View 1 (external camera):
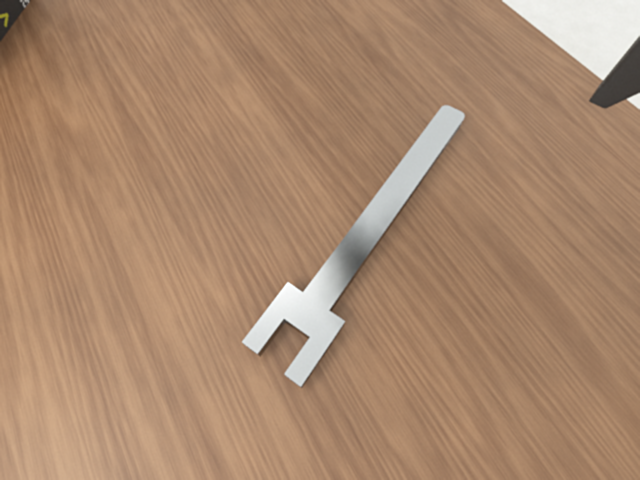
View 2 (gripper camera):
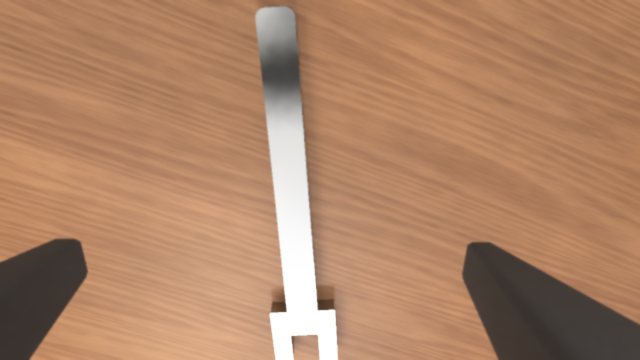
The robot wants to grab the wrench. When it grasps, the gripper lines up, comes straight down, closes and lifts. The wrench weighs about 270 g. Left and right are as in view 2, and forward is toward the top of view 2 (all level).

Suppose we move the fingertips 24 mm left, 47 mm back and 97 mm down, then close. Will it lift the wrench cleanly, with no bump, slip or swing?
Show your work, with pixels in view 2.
Open fingertips: (152, 225) and (347, 227)
Their height above the table: 4 mm
Way in: clear.
The fingers overlap it by 5 mm from their tips.
Width at the pads: 16 mm
Once gripped, the pads press on it head-on.
Weight: about 270 g
Center of mass: (295, 228), 1 mm horizontally from the middle of where it's gripped
The pads can hold that.
Answer: Yes

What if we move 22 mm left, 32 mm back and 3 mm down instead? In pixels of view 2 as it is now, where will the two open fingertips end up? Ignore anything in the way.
(40, 341) and (376, 343)
